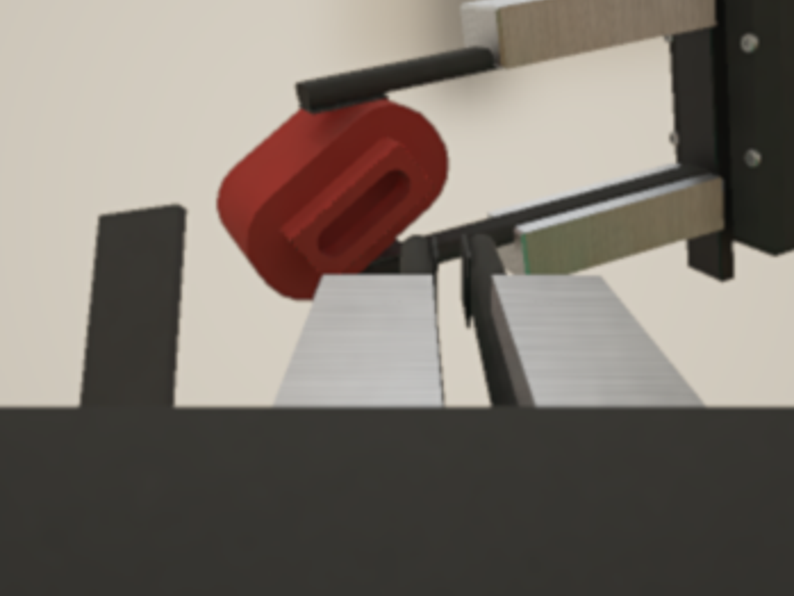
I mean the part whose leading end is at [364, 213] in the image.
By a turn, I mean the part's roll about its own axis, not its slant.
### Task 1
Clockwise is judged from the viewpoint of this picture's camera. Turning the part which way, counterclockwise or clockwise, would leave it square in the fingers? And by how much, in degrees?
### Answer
29 degrees clockwise
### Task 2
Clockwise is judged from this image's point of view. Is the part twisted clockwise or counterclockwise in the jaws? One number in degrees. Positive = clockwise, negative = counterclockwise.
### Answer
-29
